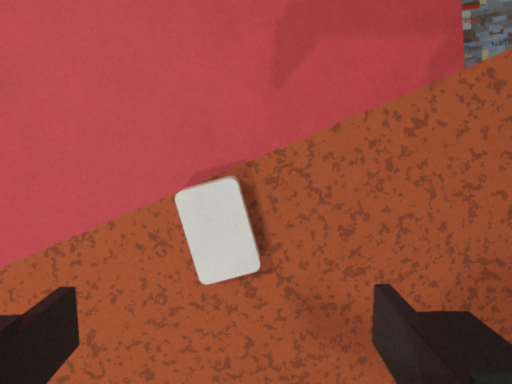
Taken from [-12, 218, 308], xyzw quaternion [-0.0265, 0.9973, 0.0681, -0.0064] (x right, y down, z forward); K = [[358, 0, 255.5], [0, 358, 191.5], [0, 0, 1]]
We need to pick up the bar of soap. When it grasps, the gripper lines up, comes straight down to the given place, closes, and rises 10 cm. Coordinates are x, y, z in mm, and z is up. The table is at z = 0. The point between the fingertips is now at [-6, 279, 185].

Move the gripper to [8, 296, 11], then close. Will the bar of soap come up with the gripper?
Yes.

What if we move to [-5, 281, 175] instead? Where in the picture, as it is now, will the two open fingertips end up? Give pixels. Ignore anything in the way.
[90, 306] and [361, 303]

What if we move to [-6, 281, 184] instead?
[80, 318] and [370, 315]

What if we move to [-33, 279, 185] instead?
[154, 317] and [445, 315]

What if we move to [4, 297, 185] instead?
[54, 357] and [342, 355]

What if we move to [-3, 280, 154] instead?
[107, 283] and [343, 281]

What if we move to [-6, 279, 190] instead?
[72, 321] and [376, 319]
